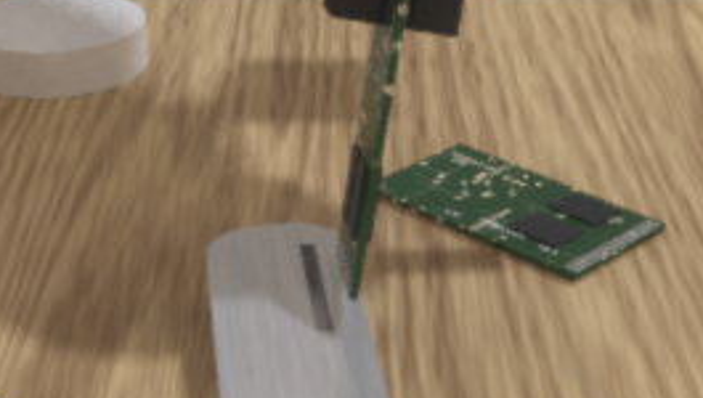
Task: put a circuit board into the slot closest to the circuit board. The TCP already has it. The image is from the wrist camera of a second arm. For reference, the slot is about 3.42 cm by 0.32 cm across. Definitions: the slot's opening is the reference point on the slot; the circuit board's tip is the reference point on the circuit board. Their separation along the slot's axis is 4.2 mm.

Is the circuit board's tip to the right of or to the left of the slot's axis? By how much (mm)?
Right, 6 mm
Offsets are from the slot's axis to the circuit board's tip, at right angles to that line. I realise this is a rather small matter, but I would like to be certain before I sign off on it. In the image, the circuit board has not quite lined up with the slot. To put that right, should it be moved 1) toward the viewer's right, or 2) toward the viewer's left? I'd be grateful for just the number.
2
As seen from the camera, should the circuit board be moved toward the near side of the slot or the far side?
far
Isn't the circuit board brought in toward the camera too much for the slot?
Yes
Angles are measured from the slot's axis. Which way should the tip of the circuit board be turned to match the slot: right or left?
Right
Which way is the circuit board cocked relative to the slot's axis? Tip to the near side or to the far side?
Near side
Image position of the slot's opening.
[315, 285]
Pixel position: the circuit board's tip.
[346, 276]
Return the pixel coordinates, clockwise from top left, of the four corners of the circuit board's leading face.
[335, 254], [343, 255], [357, 301], [349, 300]
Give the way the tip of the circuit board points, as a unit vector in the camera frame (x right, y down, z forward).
[-0.17, 0.97, 0.18]
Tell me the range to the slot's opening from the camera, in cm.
30.5 cm
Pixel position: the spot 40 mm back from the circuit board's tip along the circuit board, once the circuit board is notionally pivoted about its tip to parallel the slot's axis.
[343, 79]
